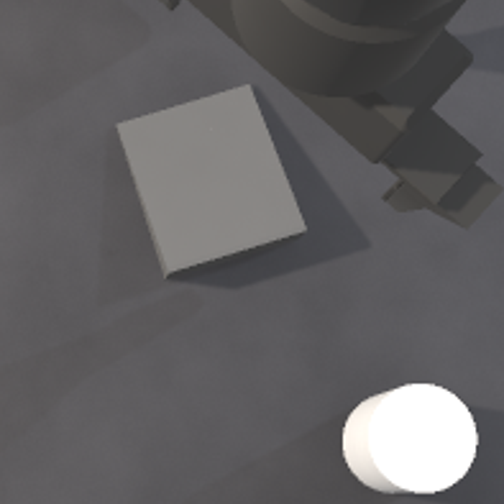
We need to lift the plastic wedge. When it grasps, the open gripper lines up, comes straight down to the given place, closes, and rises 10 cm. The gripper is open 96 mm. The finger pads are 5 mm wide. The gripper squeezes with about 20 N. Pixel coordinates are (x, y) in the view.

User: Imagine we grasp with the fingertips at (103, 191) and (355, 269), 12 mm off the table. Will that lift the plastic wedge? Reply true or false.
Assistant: false
